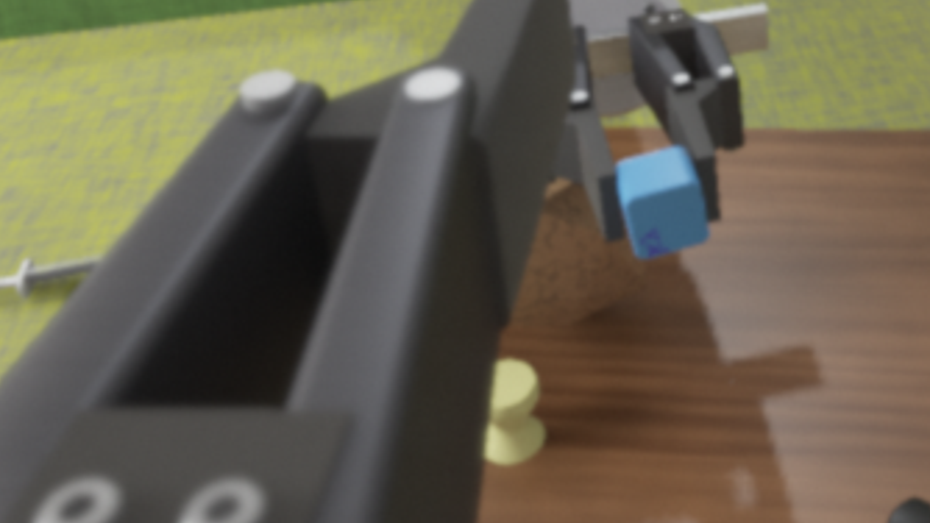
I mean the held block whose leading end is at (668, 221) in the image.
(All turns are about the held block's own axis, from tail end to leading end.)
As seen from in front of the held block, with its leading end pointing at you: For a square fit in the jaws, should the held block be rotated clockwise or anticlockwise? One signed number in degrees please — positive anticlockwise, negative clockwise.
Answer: -6
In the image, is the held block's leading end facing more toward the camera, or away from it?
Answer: Toward
